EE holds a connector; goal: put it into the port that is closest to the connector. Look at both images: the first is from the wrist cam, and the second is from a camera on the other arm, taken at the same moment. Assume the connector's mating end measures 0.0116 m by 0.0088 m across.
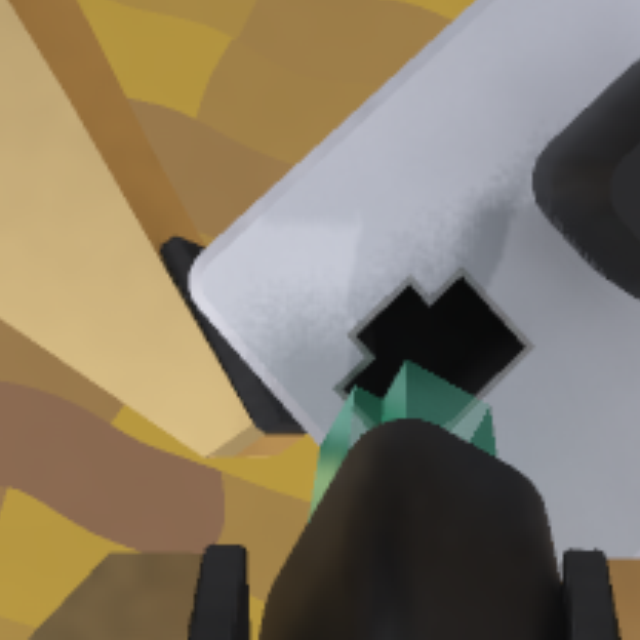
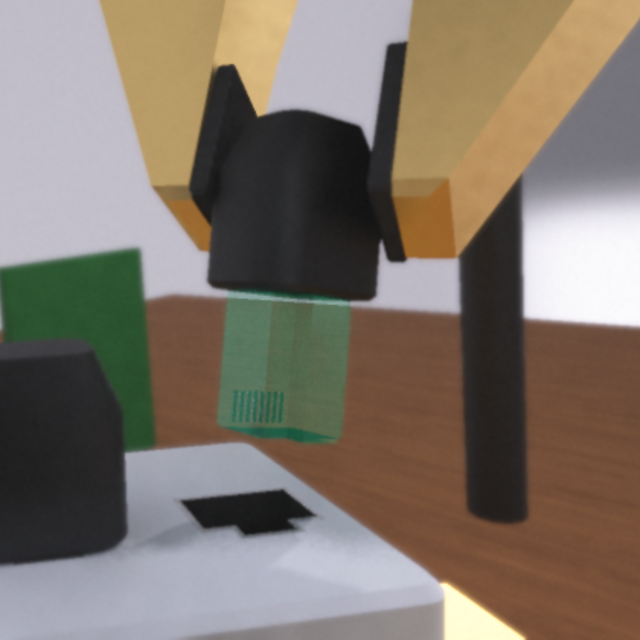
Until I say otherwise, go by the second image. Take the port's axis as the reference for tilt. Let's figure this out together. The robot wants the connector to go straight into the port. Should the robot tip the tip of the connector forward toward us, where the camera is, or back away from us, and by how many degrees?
Back away from us, 10 degrees.
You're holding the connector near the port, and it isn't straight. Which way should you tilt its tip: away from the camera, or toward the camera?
away
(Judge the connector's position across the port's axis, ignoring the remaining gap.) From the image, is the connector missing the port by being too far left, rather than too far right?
No
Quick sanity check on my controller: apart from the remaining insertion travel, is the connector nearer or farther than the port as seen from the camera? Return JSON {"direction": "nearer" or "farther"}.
{"direction": "farther"}
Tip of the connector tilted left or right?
Left
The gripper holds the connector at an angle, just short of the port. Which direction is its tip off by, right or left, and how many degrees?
Left, 5 degrees
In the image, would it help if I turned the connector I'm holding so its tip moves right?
Yes
